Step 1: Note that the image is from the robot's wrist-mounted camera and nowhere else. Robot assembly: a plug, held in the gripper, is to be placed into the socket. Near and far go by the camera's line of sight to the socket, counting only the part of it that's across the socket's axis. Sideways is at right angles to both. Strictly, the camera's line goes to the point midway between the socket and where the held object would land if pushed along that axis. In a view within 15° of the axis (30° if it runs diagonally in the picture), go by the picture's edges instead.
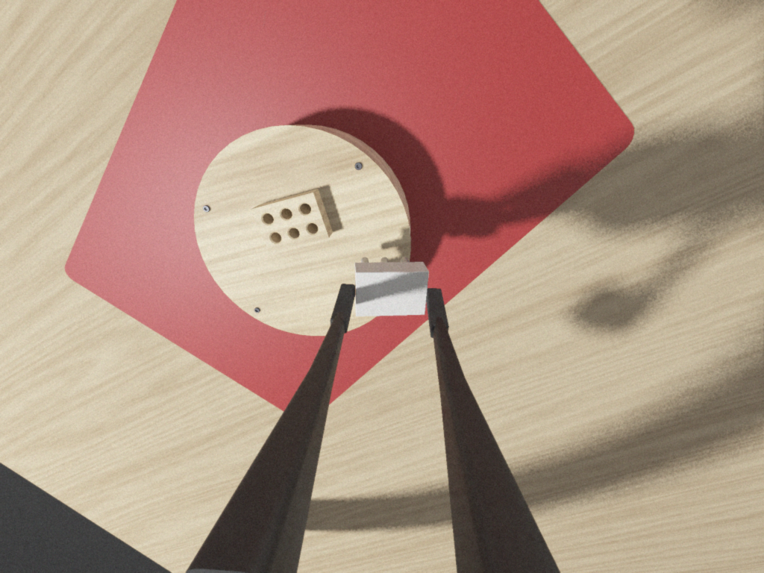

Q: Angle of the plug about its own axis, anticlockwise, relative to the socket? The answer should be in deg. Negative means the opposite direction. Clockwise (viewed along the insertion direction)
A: -17

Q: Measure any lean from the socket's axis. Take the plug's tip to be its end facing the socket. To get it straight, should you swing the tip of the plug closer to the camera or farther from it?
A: closer

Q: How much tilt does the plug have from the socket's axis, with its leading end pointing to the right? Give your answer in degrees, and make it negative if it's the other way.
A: -8

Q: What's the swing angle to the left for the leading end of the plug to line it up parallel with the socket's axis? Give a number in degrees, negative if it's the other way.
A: -8

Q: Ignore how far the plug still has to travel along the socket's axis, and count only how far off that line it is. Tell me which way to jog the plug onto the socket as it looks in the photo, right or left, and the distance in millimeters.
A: Left, 61.9 millimeters
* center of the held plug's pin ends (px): x=384, y=269
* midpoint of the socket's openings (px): x=290, y=223
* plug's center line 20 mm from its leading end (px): x=388, y=283
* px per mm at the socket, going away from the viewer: 1.6
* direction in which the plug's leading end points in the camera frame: [-0.11, -0.42, 0.90]
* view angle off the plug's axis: 23°
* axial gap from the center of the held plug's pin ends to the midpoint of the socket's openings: 2.9 mm
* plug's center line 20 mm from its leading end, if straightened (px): x=381, y=284
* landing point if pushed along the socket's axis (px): x=384, y=267
